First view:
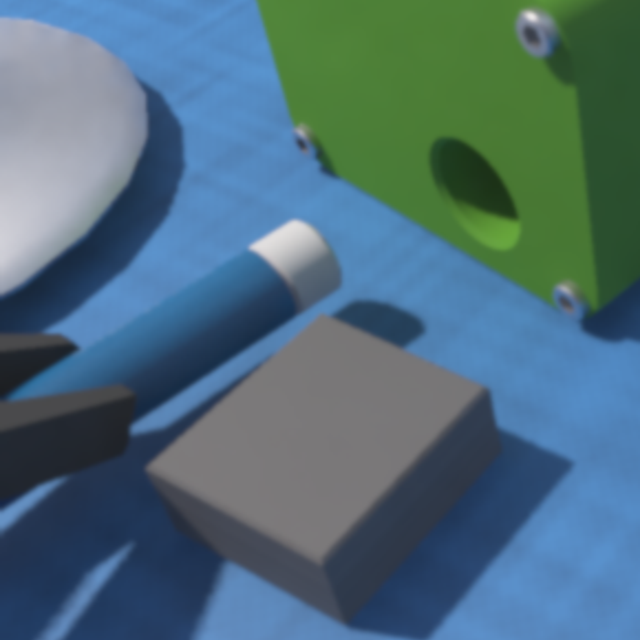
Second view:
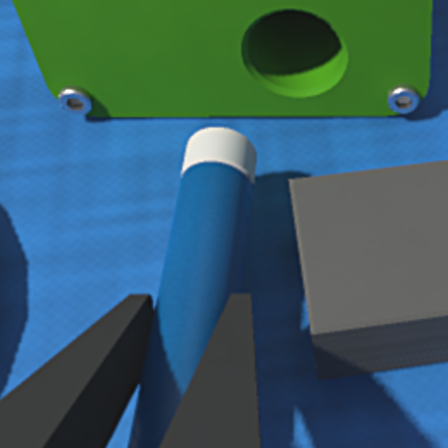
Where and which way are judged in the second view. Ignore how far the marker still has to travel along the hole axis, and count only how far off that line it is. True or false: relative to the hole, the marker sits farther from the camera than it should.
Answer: True
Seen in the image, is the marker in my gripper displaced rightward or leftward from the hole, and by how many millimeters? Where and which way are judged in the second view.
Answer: Leftward, 12 mm
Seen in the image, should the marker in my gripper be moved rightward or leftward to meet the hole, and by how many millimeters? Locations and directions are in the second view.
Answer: Rightward, 12 mm
